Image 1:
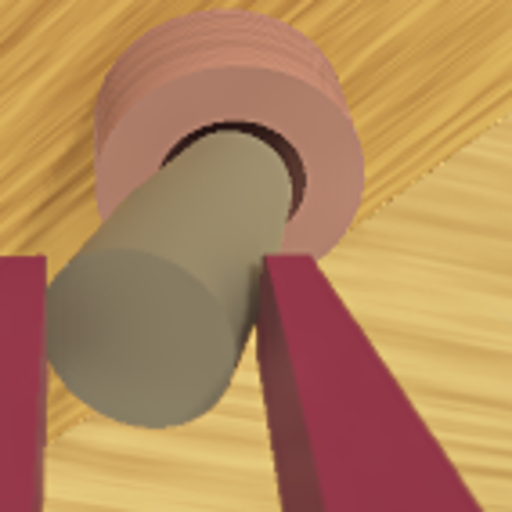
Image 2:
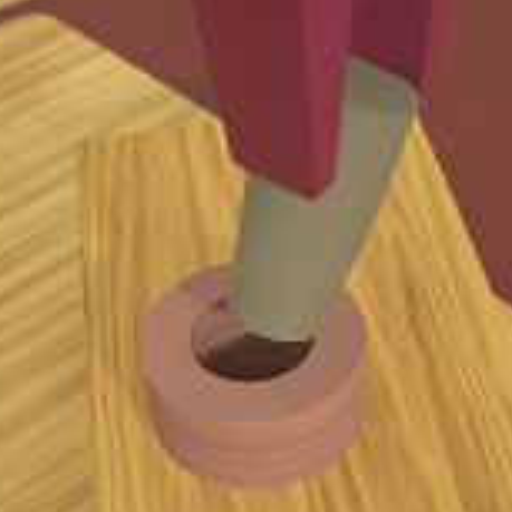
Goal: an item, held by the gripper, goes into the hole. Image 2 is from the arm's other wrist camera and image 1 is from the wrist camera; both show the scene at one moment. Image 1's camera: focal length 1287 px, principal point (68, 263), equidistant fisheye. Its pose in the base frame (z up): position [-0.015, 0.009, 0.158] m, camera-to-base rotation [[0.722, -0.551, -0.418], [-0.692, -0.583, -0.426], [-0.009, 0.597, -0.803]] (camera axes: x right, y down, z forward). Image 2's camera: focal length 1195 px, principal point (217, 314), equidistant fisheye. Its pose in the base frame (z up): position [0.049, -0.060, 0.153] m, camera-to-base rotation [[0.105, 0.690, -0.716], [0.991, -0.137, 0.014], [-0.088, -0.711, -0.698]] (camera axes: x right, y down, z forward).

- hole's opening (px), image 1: (231, 186)
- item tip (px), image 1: (233, 186)
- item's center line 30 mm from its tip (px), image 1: (137, 339)
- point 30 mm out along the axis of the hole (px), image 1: (263, 382)
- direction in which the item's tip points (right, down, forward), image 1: [0.36, -0.44, 0.82]
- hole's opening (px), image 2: (252, 335)
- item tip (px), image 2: (274, 312)
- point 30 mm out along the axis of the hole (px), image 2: (232, 136)
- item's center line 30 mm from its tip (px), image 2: (347, 82)
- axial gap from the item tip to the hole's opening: 5.3 mm
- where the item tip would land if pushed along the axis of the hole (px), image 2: (276, 343)
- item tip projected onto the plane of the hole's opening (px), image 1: (228, 158)
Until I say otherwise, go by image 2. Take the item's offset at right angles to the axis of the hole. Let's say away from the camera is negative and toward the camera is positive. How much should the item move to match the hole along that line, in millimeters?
-1.8 mm
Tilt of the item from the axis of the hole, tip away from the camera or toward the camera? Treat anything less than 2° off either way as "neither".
toward
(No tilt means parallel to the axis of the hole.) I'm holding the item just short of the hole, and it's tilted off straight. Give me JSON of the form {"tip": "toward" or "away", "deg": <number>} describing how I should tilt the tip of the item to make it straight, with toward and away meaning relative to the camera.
{"tip": "away", "deg": 11}
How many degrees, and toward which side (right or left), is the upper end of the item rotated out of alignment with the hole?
19° to the right
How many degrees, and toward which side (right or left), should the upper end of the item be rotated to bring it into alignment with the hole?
19° to the left
